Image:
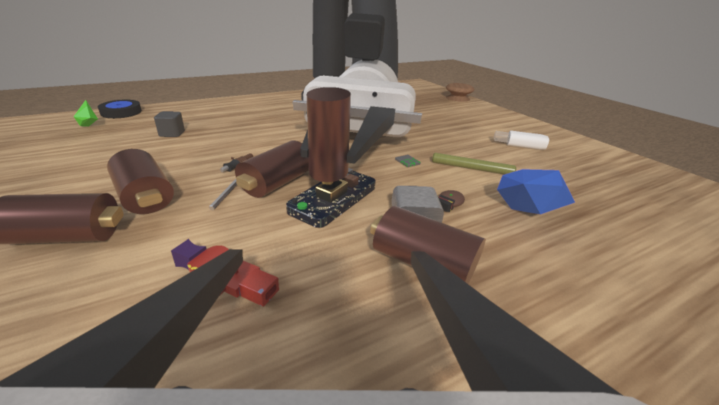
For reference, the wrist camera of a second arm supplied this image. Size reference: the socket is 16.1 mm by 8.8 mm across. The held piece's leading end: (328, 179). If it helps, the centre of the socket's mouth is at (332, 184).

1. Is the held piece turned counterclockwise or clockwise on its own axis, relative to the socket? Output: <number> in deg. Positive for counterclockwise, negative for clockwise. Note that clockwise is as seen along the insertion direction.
23
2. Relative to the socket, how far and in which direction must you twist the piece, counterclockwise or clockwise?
Twist it 23° clockwise.
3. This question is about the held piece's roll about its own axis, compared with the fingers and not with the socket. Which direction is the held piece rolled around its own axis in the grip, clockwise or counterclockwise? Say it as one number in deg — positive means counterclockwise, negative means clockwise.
0
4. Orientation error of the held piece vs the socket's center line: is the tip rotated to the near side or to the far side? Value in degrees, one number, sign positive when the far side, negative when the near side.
1
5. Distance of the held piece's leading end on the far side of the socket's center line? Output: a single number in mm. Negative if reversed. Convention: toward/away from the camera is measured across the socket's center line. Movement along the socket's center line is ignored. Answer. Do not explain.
2.0
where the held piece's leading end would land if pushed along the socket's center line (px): (328, 183)
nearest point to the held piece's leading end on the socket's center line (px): (332, 181)
